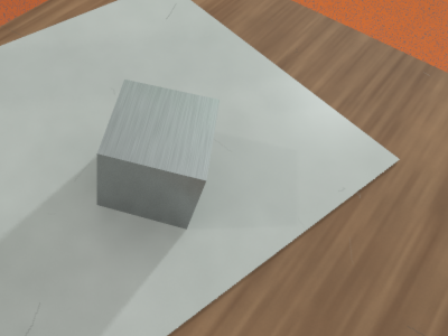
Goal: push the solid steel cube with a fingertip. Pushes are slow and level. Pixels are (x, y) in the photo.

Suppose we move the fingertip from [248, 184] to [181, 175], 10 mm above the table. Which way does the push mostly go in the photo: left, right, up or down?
left

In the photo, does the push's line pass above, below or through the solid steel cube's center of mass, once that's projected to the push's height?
Through it

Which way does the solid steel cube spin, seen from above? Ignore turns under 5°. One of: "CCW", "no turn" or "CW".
no turn
